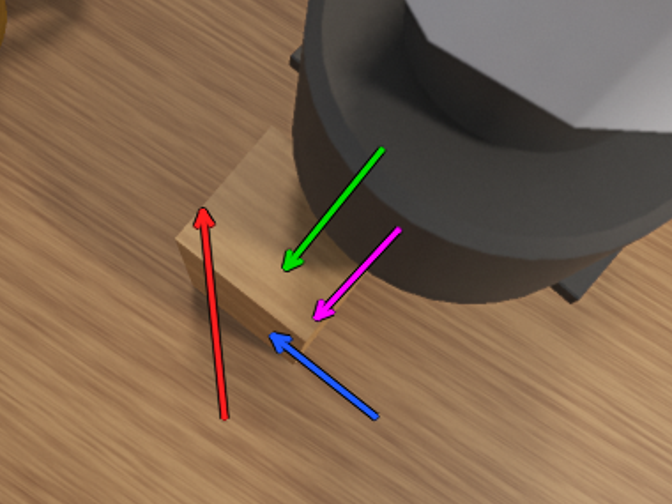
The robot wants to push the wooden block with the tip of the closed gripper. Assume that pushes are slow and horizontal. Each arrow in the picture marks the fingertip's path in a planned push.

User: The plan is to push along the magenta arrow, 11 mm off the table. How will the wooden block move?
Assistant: It slides, and turns clockwise by about 35° (seen from above).
